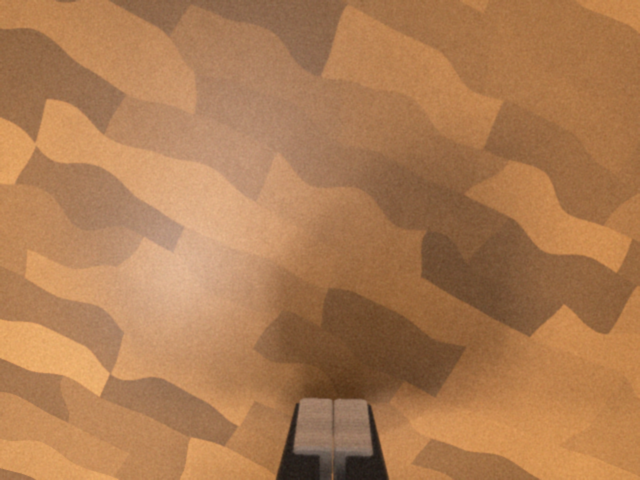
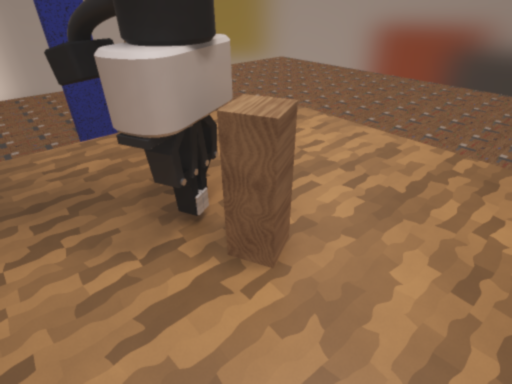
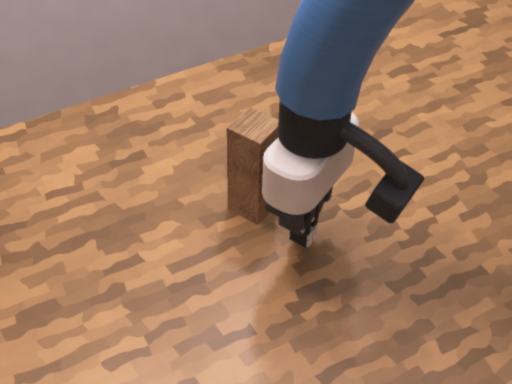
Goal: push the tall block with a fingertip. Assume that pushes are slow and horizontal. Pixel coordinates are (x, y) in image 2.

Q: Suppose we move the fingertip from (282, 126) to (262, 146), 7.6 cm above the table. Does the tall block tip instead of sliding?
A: Yes
